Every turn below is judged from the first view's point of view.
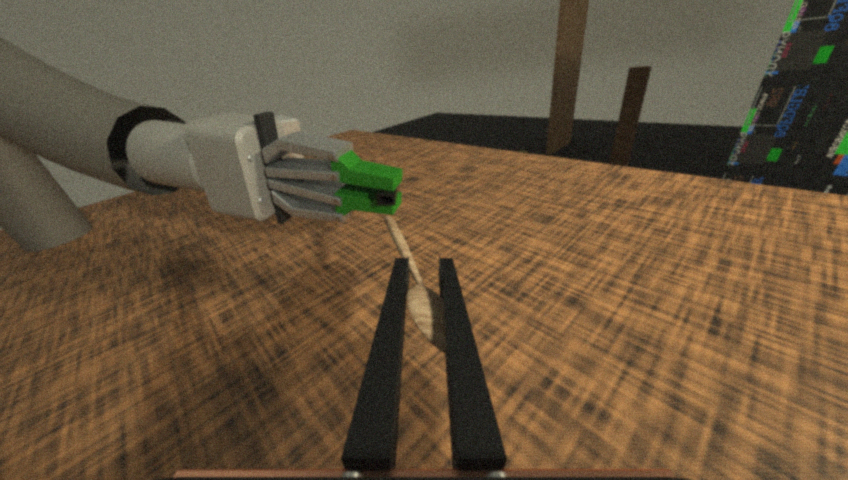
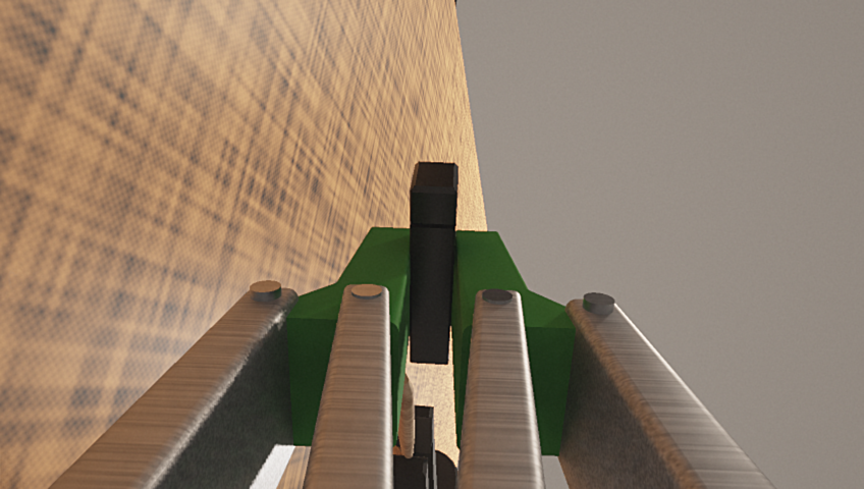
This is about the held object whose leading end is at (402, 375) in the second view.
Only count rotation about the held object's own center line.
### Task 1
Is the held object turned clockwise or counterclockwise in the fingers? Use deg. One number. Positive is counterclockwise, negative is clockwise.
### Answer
-32.2
